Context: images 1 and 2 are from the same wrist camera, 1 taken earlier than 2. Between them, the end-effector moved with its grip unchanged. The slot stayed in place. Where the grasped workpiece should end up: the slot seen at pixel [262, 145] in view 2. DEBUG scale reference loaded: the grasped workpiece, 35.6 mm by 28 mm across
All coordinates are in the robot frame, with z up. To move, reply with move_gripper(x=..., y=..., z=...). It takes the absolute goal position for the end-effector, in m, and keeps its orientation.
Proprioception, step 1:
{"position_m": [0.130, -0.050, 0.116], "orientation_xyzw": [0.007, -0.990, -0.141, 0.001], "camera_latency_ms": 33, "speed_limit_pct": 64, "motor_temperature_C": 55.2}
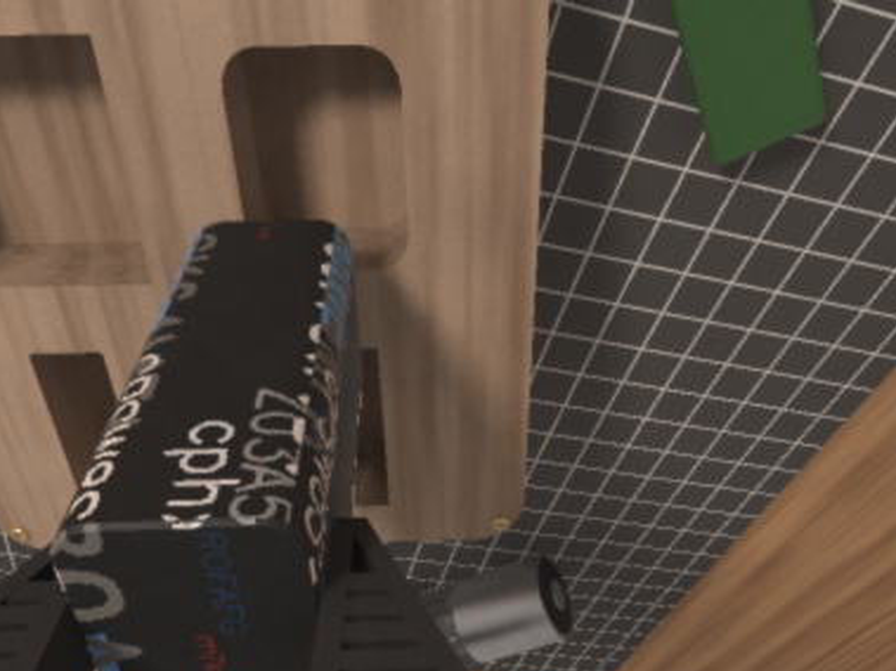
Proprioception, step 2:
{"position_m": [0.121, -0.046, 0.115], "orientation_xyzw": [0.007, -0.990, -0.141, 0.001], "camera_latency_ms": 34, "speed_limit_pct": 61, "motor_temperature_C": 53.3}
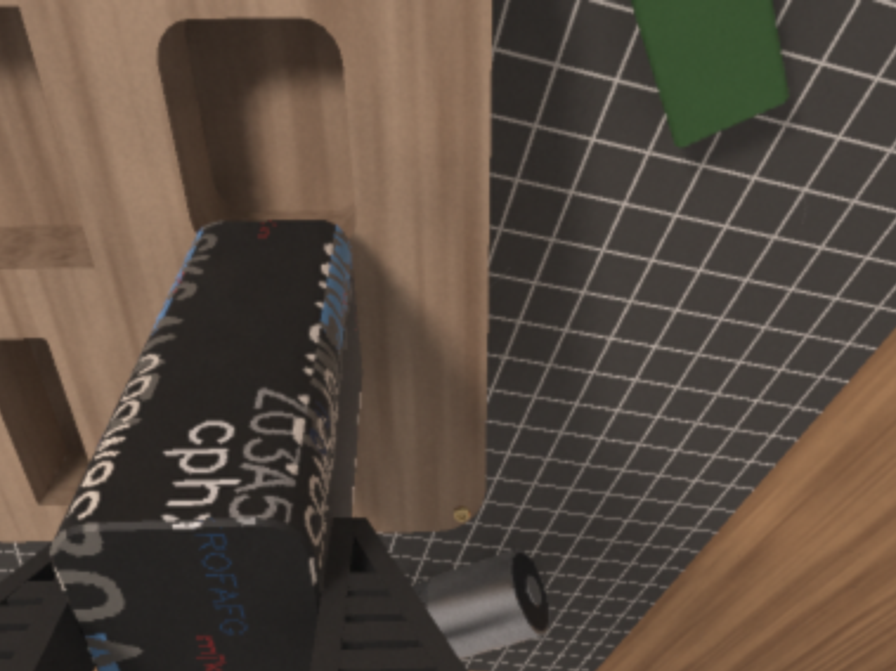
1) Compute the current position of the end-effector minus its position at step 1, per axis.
[-0.009, 0.004, -0.001]
